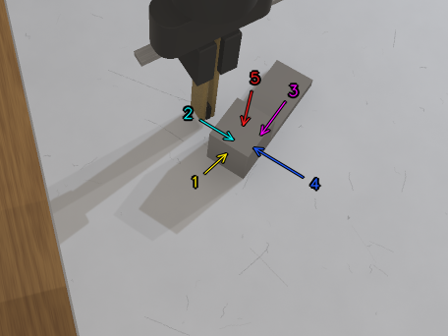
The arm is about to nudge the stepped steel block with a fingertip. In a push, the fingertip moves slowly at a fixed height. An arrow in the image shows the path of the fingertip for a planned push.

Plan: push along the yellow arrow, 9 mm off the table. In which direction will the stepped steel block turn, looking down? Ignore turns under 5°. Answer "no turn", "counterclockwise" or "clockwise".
no turn
